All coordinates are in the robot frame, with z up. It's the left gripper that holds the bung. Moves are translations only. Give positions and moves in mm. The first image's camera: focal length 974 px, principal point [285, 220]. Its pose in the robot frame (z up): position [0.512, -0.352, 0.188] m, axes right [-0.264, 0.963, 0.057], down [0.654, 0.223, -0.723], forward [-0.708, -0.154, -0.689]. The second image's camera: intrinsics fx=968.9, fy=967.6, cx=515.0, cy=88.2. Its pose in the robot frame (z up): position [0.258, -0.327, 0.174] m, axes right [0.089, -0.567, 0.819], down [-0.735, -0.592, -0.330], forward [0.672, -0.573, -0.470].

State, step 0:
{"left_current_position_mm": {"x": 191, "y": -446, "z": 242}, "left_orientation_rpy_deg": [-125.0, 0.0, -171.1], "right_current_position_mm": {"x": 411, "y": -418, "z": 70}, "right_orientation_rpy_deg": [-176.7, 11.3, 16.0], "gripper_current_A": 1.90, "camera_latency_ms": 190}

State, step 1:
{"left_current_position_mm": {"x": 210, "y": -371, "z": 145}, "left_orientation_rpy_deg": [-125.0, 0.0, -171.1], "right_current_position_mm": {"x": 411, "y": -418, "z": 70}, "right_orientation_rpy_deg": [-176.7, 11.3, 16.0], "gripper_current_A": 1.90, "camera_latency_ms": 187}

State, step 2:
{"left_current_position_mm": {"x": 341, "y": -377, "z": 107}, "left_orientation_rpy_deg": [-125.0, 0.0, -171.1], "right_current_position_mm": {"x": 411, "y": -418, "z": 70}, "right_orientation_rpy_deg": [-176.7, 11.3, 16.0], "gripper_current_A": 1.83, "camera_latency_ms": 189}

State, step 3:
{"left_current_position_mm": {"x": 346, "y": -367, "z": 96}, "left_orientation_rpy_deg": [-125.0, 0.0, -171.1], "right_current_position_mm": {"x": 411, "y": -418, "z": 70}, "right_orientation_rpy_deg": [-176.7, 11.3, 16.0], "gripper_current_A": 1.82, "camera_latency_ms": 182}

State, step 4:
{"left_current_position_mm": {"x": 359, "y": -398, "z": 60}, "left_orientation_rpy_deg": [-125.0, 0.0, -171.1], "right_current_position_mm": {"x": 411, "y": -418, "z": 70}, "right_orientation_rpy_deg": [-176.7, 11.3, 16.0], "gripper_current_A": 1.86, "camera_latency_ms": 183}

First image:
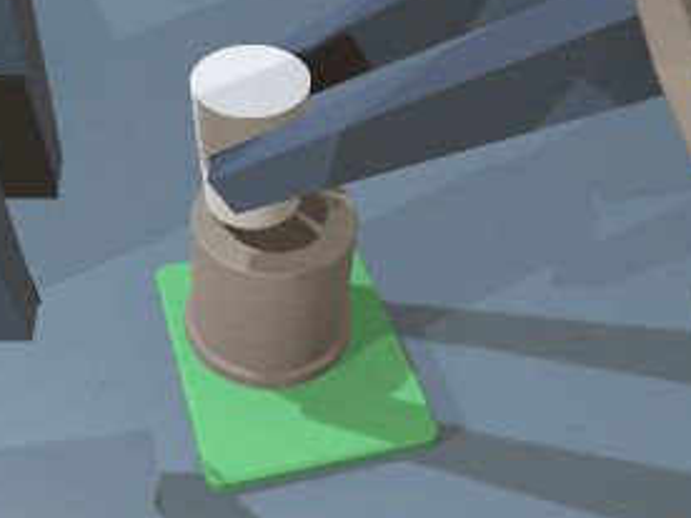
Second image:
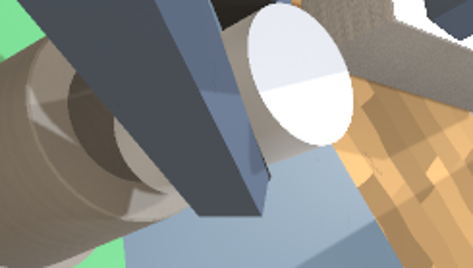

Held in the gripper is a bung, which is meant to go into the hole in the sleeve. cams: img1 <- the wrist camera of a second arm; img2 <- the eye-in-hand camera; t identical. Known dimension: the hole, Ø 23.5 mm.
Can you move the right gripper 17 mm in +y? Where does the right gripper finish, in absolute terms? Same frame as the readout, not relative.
{"x": 411, "y": -401, "z": 70}
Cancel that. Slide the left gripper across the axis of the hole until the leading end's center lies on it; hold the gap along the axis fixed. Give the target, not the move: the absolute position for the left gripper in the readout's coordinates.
{"x": 360, "y": -392, "z": 60}
